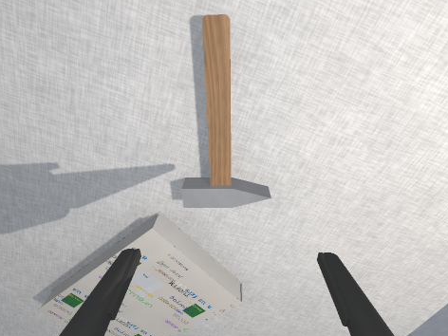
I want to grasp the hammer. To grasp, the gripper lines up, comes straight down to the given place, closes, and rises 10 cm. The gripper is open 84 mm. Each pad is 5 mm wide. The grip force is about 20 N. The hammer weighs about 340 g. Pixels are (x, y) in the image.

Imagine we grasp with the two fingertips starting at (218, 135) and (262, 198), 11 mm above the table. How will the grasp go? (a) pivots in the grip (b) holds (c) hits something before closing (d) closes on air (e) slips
c
